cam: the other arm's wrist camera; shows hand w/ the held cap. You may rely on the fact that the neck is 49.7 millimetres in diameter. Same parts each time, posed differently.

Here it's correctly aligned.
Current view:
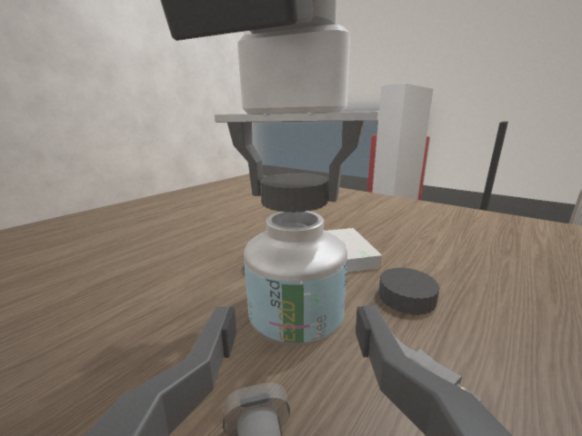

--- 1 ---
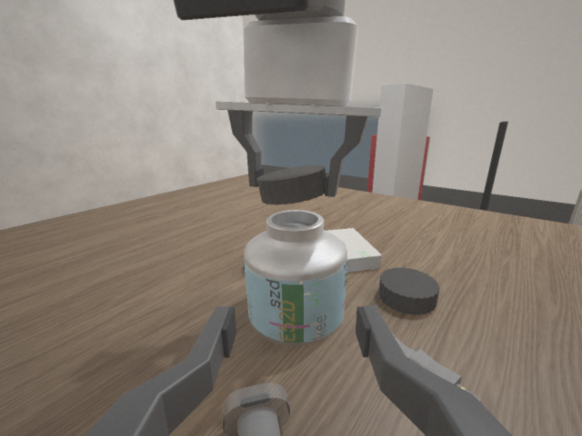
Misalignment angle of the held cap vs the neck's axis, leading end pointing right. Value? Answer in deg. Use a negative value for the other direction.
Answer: 8.6

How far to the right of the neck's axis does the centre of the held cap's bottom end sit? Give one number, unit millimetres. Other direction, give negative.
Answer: 0

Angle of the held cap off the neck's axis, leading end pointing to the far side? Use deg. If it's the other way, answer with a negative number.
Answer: -2.3
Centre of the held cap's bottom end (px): (294, 194)
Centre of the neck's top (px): (294, 218)
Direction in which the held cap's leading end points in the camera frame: [0.17, 0.94, 0.30]

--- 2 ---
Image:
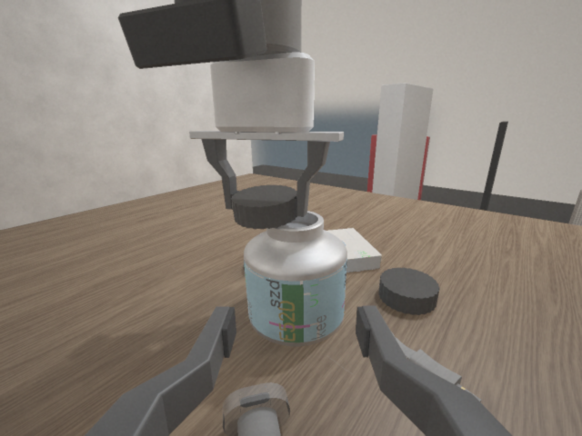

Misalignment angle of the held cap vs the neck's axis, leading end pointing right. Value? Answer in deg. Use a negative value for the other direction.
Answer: 2.5

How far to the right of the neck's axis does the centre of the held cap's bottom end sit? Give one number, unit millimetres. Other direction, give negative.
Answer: -24

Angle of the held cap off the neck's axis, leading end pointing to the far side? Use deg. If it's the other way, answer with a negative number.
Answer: 3.6
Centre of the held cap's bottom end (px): (266, 215)
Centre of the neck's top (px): (294, 218)
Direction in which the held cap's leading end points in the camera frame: [0.06, 0.91, 0.41]

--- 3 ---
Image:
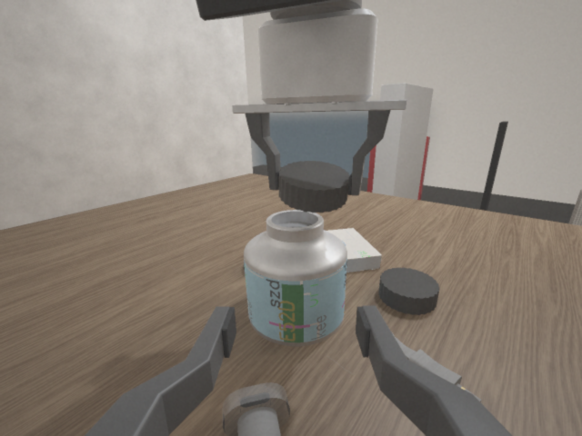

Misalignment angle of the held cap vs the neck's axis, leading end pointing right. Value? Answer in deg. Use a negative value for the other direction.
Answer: -4.0

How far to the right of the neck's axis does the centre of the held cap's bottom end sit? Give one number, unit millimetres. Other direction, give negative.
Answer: 15

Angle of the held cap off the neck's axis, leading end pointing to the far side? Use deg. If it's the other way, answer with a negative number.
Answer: 12.4
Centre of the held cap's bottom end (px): (312, 195)
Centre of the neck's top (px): (294, 218)
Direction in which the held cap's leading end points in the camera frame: [-0.04, 0.84, 0.54]
